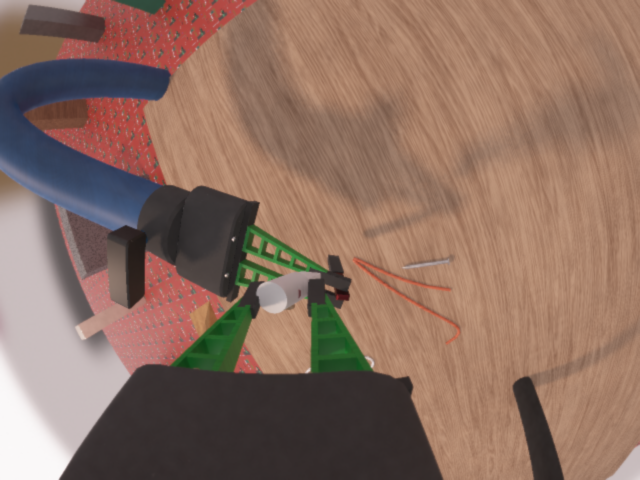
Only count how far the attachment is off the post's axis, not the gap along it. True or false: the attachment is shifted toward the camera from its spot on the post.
True
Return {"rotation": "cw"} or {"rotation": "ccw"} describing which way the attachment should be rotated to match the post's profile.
{"rotation": "cw"}
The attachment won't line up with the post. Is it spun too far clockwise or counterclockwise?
It's spun 9° too far counterclockwise.
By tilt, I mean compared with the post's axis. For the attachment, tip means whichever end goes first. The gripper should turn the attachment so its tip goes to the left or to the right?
So the tip goes to the left.
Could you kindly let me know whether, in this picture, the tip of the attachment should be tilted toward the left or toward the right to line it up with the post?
The tip should be tilted toward the left.
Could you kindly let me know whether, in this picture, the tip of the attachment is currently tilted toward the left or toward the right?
The tip is tilted toward the right.
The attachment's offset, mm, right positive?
-23.0 mm
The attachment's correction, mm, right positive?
23.0 mm
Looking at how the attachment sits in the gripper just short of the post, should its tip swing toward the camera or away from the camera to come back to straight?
Its tip should swing 12° toward the camera.
